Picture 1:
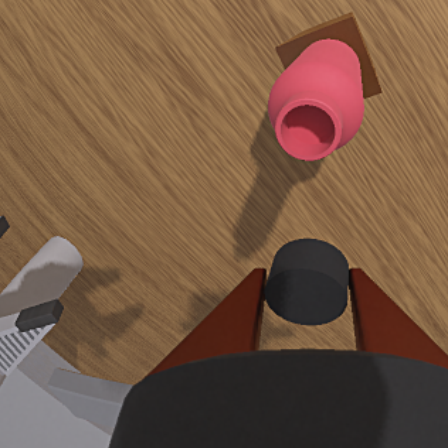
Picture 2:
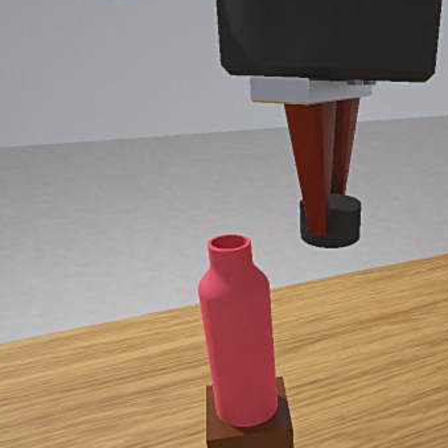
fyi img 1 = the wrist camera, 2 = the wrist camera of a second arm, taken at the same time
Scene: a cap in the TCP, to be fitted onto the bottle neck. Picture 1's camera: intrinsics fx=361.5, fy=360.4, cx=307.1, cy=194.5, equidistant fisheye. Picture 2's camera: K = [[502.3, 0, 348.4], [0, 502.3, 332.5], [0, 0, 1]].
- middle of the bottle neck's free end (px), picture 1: [307, 131]
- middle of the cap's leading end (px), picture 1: [310, 267]
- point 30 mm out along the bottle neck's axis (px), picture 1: [289, 185]
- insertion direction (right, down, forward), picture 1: [0.12, -0.51, 0.85]
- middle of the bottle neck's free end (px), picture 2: [229, 242]
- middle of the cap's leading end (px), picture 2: [330, 236]
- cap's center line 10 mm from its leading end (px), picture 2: [330, 212]
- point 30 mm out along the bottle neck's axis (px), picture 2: [221, 168]
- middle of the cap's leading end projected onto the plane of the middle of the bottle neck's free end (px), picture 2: [330, 250]
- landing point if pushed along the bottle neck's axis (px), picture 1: [312, 255]
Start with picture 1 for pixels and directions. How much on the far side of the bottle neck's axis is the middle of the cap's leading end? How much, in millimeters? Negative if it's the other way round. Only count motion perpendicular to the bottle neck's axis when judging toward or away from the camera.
41.4
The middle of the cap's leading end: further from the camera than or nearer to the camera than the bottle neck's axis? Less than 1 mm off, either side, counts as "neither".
further
